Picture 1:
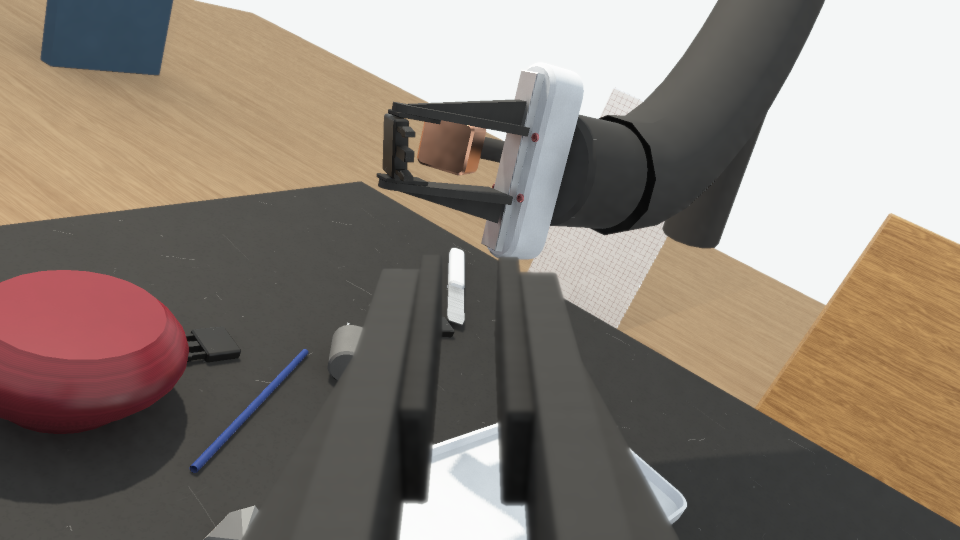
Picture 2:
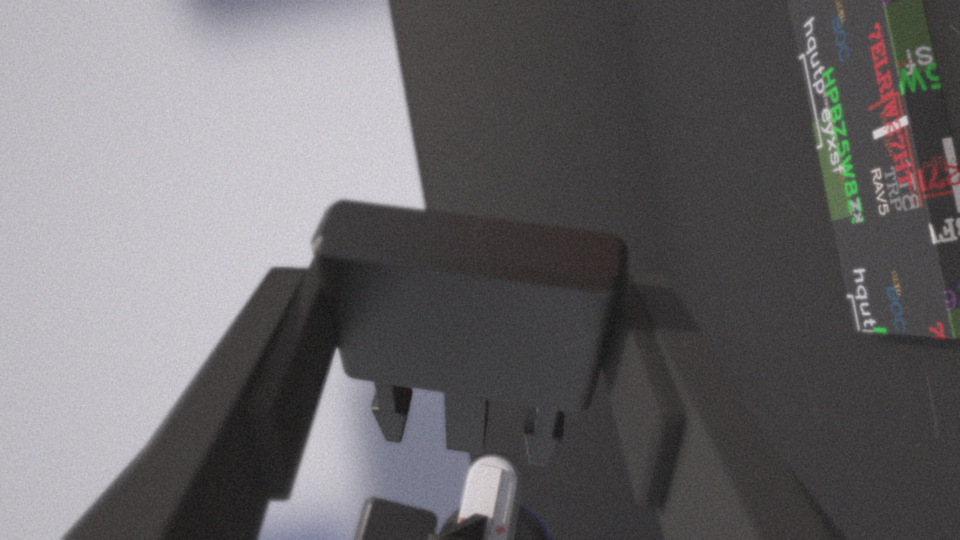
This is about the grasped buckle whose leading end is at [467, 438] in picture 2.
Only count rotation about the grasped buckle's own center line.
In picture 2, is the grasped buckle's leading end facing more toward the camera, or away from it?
away
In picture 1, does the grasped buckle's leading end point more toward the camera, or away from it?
toward
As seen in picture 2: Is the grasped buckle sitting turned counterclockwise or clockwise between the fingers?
clockwise
